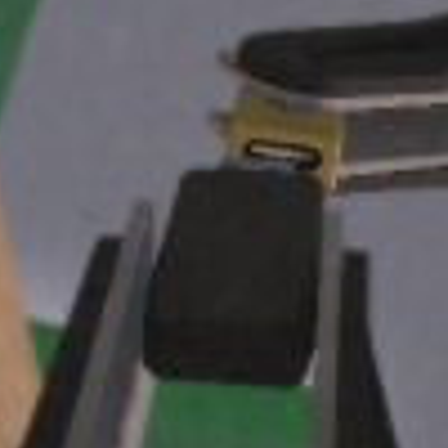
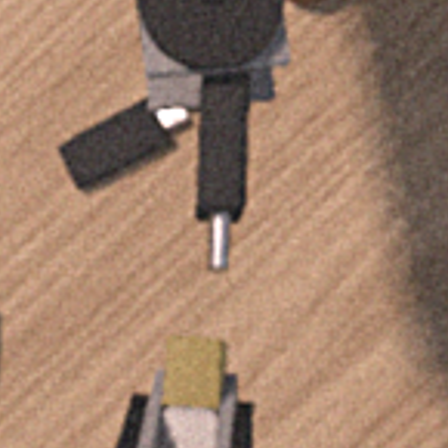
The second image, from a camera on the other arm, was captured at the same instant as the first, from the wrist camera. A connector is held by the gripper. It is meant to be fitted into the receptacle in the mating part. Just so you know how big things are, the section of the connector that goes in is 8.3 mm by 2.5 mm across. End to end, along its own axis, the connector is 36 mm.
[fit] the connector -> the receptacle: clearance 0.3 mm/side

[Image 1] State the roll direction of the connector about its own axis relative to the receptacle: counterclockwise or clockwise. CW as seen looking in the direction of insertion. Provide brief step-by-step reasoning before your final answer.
Across its tip, its midline runs from (218, 166) to (296, 170)
Matched to the receptacle, that would run from (218, 162) to (296, 174)
So it's rolled about 6° counterclockwise
Answer: Counterclockwise
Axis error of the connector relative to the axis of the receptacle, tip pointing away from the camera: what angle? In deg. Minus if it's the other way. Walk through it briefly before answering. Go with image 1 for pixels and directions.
If it were straight, the connector would be seen about 23° from end-on
It's seen about 24° from end-on
Its rear end leans 24 - 23 = 1° away from the camera, so its tip points towards the camera
Answer: -1
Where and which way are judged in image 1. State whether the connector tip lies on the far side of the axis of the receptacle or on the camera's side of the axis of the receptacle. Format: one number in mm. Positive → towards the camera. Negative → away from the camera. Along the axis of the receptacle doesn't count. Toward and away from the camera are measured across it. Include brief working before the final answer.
Image 1: tip at (257, 168), receptacle at (282, 155)
Image 2: tip at (217, 270), receptacle at (199, 338)
Let g be the gap along the axis, d the offset away from image 1's camera, and s the offset to the right in image 1
s ≈ -2.4 mm
In image 1 it looks 1.7 mm out along the axis: 0.37 g + 0.93 d + 0.02 s = 1.7
In image 2 it looks 8.6 mm out along the axis: 1.0 g + 0.03 s = 8.6
Solving: g = 8.7 mm, d = -1.6 mm
Answer: 1.6
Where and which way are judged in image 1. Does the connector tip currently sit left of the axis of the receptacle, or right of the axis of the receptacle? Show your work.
Tip at (257, 168), receptacle at (282, 155)
Gap along the axis ≈ 8.7 mm
Pushed straight in, it lands at (263, 138)
Its miss has a component of 21.7 px left
Scale that way ≈ 9.03 px/mm
Offset = 21.7 / 9.03 = 2.4 mm
Answer: Left
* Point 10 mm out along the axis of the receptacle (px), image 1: (276, 191)
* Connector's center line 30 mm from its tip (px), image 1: (232, 313)
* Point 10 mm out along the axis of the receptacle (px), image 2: (204, 257)
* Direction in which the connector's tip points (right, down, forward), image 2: [-0.04, 0.98, -0.19]
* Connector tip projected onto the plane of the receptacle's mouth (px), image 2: (213, 339)
